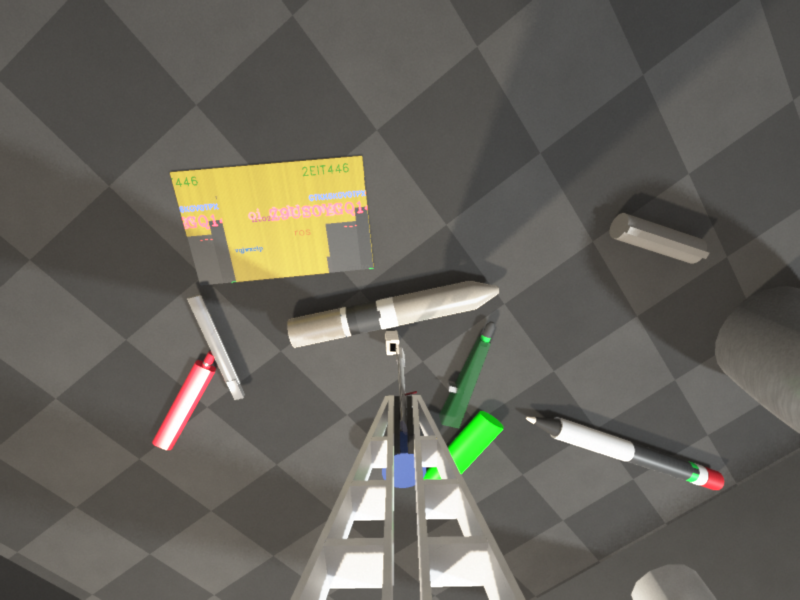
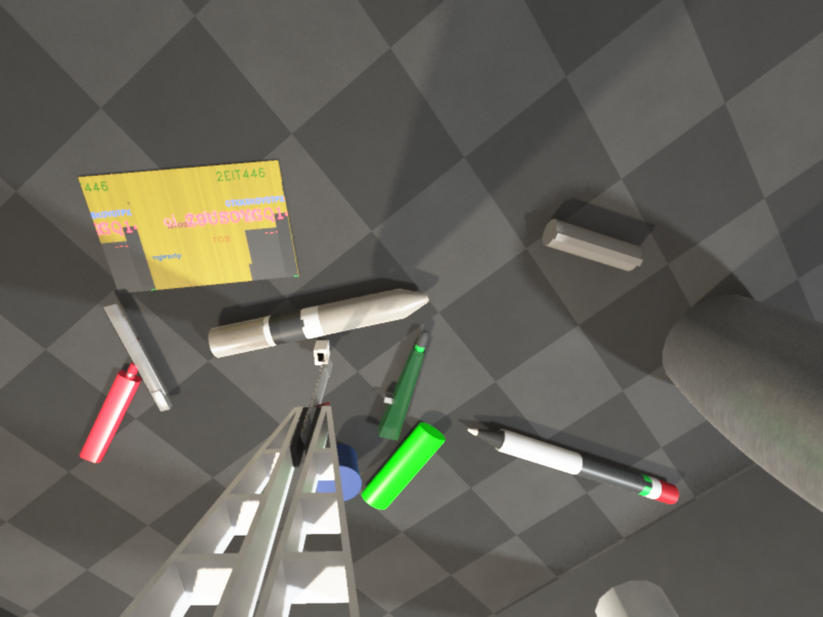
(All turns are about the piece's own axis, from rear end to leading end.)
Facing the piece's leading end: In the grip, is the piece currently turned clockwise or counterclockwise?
Clockwise
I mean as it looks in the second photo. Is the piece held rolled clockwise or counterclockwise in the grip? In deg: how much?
Counterclockwise, 15°
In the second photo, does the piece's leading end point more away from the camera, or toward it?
Away
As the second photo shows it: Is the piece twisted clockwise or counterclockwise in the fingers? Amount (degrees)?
Counterclockwise, 15°
